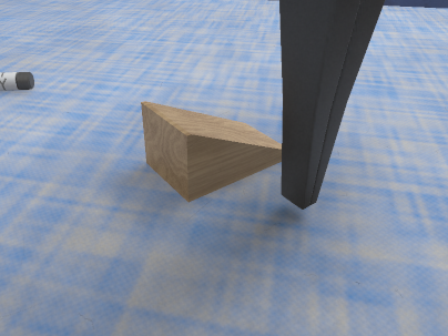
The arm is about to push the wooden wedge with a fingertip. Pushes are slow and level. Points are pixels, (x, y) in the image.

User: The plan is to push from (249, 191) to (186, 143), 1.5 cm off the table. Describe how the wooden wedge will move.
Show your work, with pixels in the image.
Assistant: In the image, it goes mostly left.
The center of mass is at (206, 145). Projected to the push's height, it's at (206, 137).
The push's line passes below the center of mass.
Pushing left, below the center of mass, turns it clockwise.
Answer: It slides, and turns clockwise by about 25° (seen from above).
